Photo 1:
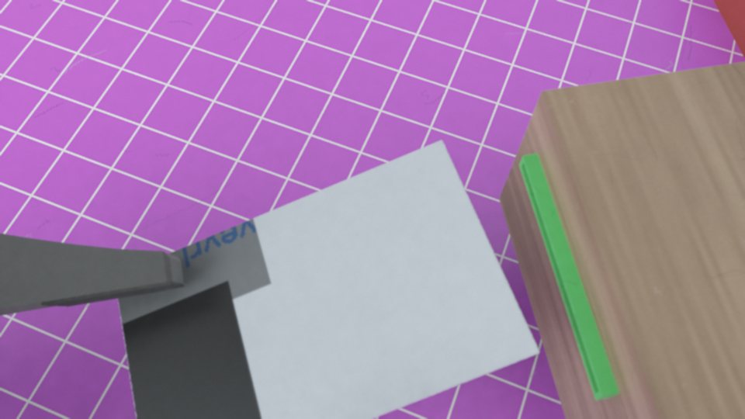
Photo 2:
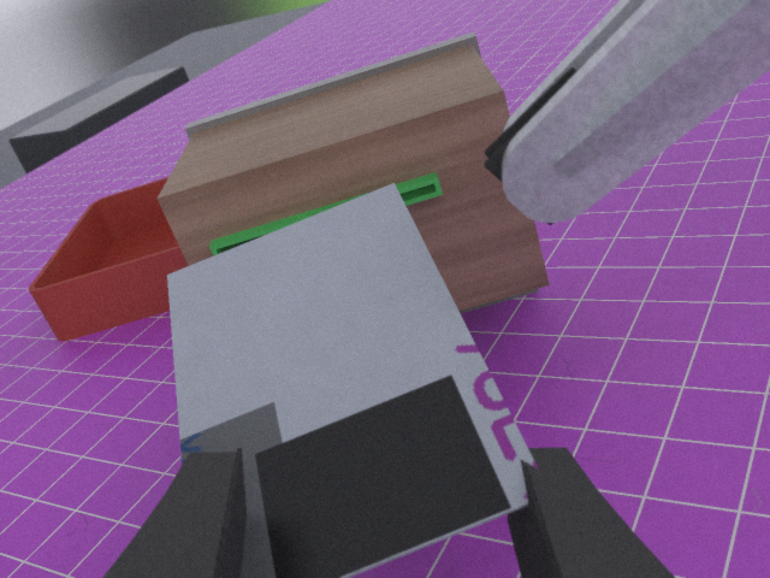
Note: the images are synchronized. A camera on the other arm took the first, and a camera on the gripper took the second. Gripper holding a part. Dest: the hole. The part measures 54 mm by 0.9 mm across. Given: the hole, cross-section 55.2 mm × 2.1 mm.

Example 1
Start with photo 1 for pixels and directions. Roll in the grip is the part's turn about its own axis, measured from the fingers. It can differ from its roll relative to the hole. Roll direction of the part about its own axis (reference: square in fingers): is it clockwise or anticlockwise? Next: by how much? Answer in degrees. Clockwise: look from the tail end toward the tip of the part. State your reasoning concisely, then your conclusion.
Across its tip, its midline runs from x=444, y=145 to x=537, y=346
Square in the fingers, that would run from x=441, y=132 to x=534, y=349
So it's rolled about 18° anticlockwise
=> anticlockwise, 18°
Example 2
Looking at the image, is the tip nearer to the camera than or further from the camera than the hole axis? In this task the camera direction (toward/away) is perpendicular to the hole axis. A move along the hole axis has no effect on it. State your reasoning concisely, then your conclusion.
Photo 1: tip at x=487, y=237, hole at x=556, y=269
Photo 2: tip at x=281, y=229, hole at x=325, y=220
Let g be the gap along the axis, d the offset away from photo 1's camera, and s the offset downward in photo 1
s ≈ -9.5 mm
In photo 1 it looks 13.1 mm out along the axis: 0.94 g + 0.34 d + 0.01 s = 13.1
In photo 2 it looks 2.5 mm out along the axis: 0.39 g + 0.92 d - 0.02 s = 2.5
Solving: g = 15.5 mm, d = -4.1 mm
=> nearer
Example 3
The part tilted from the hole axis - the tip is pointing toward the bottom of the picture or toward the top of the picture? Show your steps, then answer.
Tip at x=487, y=237
50 mm back along its center line: x=277, y=322
If it were straight, that would be at x=257, y=275
The difference has a component of 50.2 px toward the bottom of the picture
At about 4.65 px/mm, that's 50.2 / 4.65 = 10.8 mm
Its tail end leans asin(10.8 / 50) = 12° that way, so its tip points toward the top of the picture
=> up
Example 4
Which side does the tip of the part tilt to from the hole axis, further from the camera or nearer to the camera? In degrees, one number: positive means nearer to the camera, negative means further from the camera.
+10
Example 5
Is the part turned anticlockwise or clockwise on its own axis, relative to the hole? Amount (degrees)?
anticlockwise, 2°
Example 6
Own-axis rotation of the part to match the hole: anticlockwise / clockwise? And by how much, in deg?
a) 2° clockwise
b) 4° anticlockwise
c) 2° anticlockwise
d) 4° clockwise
a
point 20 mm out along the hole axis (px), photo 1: x=470, y=284
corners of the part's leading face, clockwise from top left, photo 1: x=444, y=144, x=537, y=345, x=537, y=346, x=444, y=146
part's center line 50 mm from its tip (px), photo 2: x=324, y=388
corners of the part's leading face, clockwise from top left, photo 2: x=172, y=272, x=388, y=184, x=389, y=187, x=174, y=274
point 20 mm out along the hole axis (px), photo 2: x=323, y=256
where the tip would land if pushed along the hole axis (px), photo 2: x=285, y=203
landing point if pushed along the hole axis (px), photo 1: x=554, y=226
